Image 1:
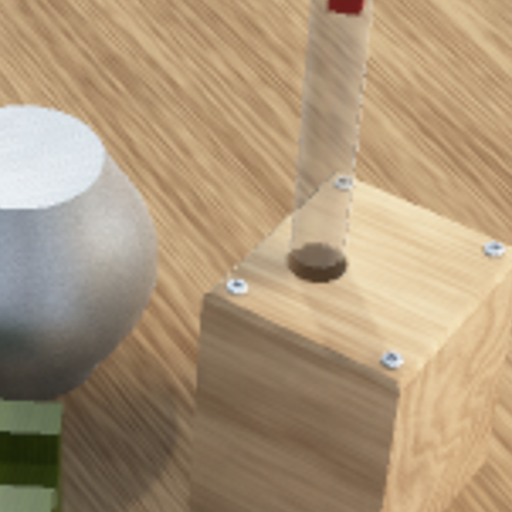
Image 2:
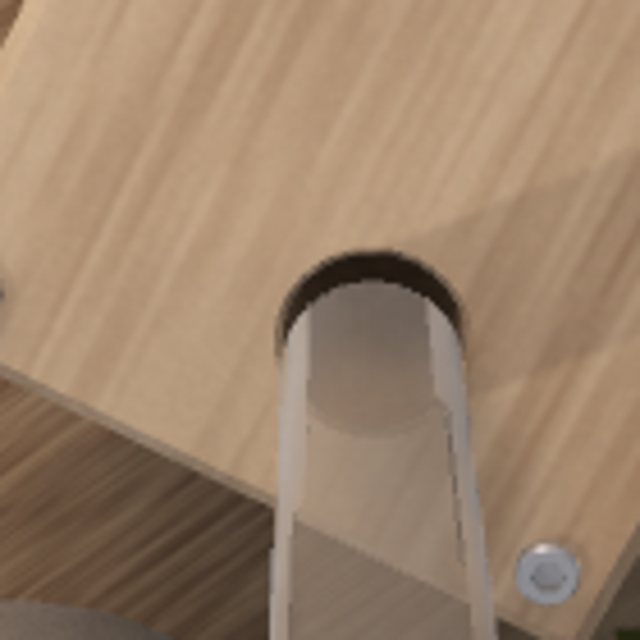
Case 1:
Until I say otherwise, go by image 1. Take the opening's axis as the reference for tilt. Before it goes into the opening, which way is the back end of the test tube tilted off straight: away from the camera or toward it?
The back end is tilted 2° toward the camera.
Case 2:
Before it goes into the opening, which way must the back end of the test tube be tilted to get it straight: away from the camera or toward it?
The back end must be tilted 2° away from the camera.
